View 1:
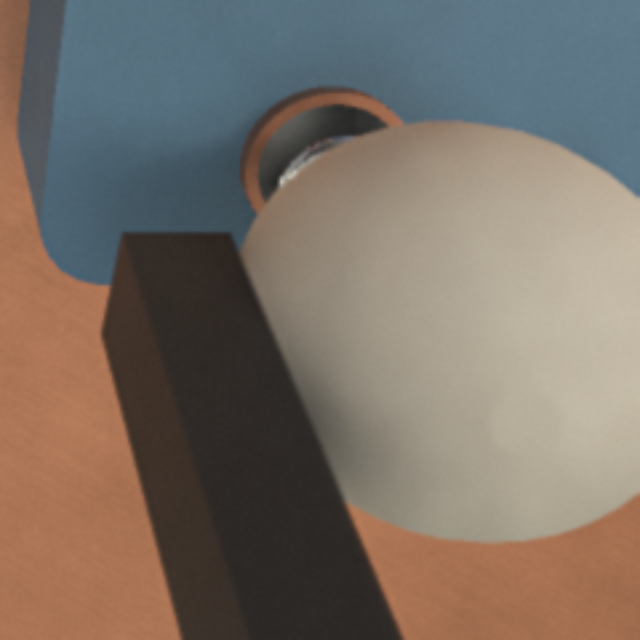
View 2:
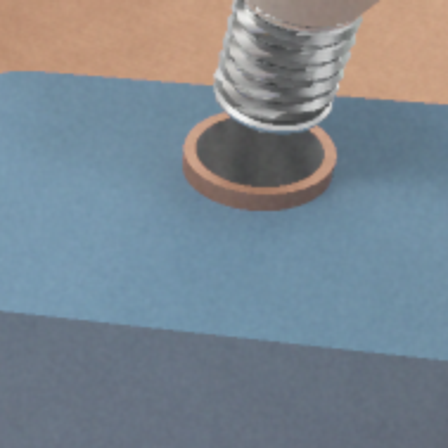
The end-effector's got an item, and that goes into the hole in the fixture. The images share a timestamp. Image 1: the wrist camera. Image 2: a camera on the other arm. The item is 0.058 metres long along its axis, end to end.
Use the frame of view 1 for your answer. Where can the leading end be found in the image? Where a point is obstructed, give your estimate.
(345, 197)

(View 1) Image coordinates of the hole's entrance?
(329, 170)

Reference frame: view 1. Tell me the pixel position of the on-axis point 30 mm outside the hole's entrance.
(423, 271)

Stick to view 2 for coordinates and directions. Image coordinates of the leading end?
(271, 98)

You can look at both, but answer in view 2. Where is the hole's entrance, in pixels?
(259, 150)

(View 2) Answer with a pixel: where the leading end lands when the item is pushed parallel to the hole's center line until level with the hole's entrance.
(263, 147)

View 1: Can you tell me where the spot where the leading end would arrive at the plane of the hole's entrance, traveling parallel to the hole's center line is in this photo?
(324, 175)

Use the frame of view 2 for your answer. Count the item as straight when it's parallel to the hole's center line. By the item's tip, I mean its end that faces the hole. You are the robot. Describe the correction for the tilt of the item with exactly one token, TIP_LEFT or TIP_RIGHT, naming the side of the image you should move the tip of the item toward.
TIP_RIGHT

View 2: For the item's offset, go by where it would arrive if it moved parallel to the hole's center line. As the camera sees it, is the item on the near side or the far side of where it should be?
the far side

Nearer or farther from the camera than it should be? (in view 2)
farther

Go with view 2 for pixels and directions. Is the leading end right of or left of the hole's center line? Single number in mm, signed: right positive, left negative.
0.5

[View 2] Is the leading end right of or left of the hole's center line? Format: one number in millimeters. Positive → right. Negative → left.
0.5

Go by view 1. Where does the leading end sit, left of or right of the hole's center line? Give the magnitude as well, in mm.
left, 0.5 mm

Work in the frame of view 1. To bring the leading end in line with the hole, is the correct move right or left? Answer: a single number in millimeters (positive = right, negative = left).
0.5
